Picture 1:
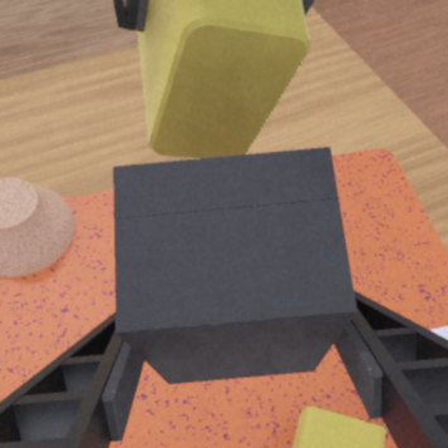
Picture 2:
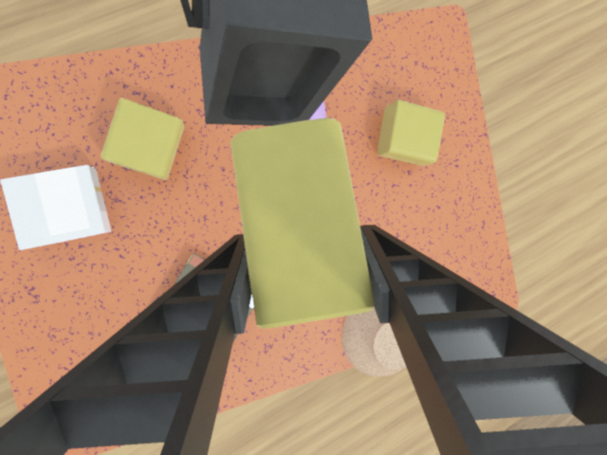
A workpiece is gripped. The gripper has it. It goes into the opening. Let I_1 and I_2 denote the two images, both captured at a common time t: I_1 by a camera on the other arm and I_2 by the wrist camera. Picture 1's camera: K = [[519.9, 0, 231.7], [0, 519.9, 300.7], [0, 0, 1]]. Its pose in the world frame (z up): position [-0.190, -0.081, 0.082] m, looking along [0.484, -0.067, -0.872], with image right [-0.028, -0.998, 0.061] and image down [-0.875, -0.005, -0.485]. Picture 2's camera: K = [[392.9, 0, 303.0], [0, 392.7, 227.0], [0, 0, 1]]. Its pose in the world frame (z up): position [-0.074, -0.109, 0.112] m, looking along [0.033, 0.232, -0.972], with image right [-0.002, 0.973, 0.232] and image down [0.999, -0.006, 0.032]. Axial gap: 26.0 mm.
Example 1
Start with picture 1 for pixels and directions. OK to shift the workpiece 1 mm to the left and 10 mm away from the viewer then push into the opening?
Not yet. Swing the workpiece's back end 3° to the right, pivoting on its leading end. Roll it 20° clockwise, as seen from its back end. Then make that move, and guide it straight in.
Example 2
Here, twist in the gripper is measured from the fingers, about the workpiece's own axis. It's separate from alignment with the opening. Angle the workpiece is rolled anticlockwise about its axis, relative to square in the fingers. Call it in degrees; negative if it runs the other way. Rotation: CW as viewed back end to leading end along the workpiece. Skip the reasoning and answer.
+1
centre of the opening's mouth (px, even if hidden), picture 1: (227, 225)
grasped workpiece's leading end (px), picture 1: (221, 105)
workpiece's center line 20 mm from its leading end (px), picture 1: (211, 35)
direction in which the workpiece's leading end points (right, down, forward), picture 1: [0.13, 0.95, -0.28]
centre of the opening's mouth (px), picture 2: (275, 89)
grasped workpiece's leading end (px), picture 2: (289, 154)
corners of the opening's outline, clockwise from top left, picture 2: (244, 39), (347, 49), (295, 121), (220, 119)
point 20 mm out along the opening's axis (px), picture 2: (281, 147)
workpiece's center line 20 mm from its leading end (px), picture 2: (300, 221)
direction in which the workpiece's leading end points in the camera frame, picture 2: [-0.16, -0.98, 0.15]
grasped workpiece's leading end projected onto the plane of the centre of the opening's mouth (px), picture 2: (280, 72)
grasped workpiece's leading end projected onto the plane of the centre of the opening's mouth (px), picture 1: (230, 205)
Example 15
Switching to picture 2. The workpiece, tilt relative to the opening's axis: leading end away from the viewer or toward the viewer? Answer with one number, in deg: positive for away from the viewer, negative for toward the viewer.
+1
